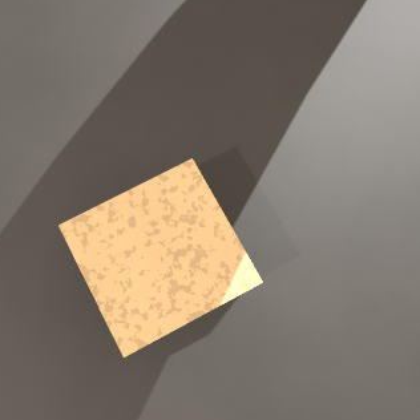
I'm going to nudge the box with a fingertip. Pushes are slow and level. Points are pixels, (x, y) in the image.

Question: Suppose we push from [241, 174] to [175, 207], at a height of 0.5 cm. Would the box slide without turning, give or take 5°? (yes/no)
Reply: no
